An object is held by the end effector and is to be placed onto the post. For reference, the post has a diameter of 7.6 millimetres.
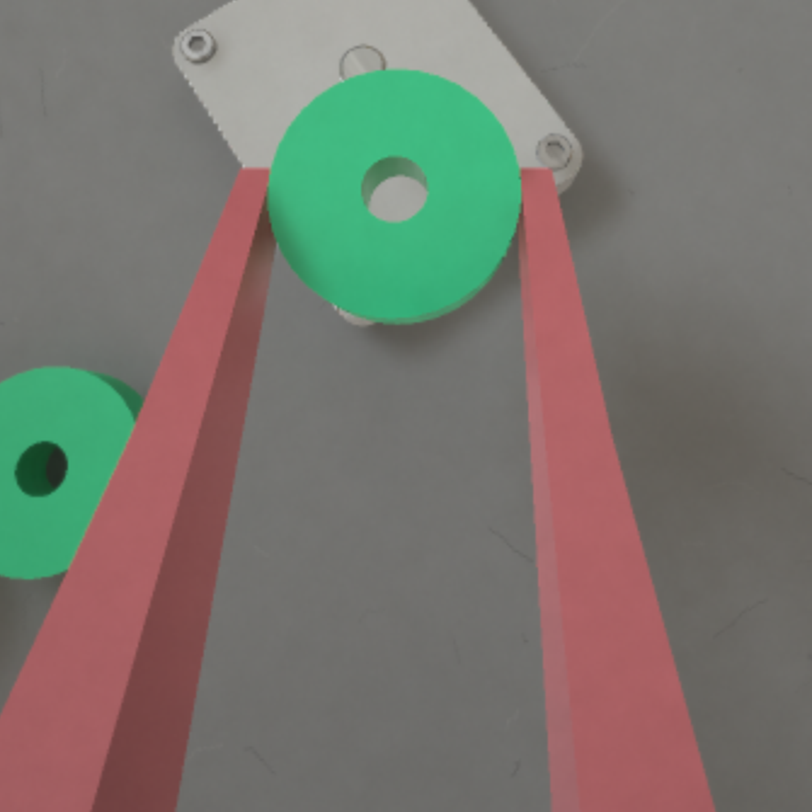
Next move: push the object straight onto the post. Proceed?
Not yet. Tilt the object's back end 2.7° away from the camera, pivoting on its leading end. Move the object 23.9 mm away from the camera. Then guide it straight on.
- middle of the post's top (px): [362, 65]
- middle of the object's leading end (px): [400, 205]
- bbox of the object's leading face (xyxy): [284, 95, 515, 323]
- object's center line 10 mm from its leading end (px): [395, 192]
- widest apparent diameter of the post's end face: 39 px
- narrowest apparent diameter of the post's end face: 36 px
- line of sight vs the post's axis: 23.1°
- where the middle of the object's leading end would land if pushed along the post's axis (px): [401, 209]
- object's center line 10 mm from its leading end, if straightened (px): [395, 188]
